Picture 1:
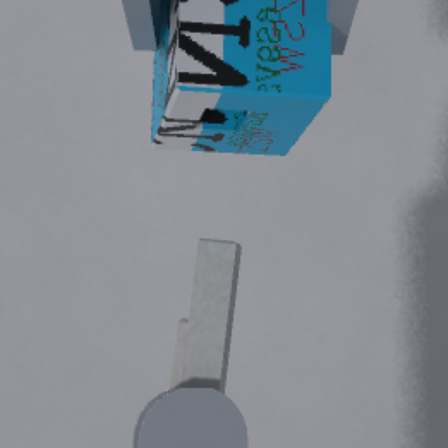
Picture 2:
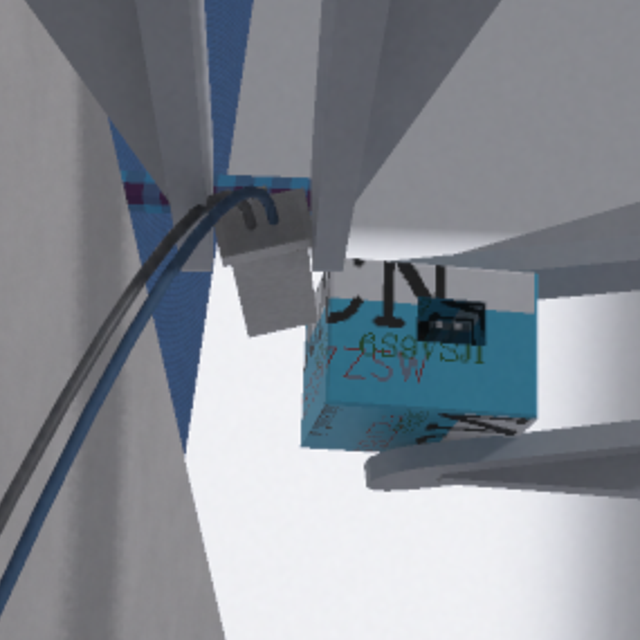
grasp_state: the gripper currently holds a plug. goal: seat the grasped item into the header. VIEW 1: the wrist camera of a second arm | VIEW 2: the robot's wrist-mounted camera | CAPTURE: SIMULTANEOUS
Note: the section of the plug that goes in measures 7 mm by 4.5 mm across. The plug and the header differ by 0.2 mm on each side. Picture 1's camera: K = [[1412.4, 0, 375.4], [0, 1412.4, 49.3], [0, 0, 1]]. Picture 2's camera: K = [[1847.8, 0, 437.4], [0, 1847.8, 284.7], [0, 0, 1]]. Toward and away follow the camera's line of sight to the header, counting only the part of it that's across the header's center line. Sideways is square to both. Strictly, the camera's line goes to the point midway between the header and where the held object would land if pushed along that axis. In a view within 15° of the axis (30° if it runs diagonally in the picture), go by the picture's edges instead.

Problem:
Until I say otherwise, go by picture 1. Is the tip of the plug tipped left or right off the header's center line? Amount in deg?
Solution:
Right, 5.8°
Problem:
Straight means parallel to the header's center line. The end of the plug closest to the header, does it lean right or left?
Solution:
It leans right.
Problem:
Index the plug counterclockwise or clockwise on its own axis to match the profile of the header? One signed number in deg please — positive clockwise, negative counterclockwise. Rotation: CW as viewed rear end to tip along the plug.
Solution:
14.7
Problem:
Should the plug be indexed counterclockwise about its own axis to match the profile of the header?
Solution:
No
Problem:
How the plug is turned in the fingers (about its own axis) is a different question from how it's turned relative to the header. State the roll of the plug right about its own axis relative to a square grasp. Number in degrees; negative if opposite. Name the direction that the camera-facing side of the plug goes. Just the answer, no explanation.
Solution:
-12.1
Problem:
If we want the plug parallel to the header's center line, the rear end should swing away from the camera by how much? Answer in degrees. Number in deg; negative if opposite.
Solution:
-9.9
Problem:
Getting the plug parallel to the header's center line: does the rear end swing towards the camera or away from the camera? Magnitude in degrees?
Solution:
Towards, 9.9°
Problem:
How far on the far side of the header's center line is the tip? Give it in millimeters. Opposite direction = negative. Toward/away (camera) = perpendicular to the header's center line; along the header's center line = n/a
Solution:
20
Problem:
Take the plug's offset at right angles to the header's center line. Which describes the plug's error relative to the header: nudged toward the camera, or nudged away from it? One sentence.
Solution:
It's nudged away from the camera.
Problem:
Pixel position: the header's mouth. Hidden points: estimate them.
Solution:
(222, 119)
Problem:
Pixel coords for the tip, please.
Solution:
(220, 241)
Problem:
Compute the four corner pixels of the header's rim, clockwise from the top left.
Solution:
(205, 108), (251, 111), (239, 130), (194, 128)
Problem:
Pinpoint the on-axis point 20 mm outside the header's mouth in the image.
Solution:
(218, 303)
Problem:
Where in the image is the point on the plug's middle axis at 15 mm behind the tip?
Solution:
(205, 369)
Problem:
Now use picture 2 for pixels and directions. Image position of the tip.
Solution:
(278, 310)
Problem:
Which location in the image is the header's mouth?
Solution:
(451, 321)
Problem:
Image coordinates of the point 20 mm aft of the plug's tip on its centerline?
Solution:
(263, 227)
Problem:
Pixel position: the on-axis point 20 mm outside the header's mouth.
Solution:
(494, 261)
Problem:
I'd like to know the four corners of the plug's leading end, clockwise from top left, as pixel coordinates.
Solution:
(239, 297), (308, 282), (318, 323), (248, 339)
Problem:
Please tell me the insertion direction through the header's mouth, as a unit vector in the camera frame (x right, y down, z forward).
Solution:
[-0.20, 0.30, 0.93]
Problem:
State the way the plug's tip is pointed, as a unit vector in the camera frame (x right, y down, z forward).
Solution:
[-0.01, 0.38, 0.92]
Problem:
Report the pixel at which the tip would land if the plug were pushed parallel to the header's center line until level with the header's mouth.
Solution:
(268, 336)
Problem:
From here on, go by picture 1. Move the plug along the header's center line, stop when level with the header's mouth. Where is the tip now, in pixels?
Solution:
(222, 167)
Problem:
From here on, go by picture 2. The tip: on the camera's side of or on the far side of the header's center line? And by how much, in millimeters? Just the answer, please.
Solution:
Camera's side, 11 mm
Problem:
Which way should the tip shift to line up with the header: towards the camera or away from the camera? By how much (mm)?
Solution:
Away, 11 mm
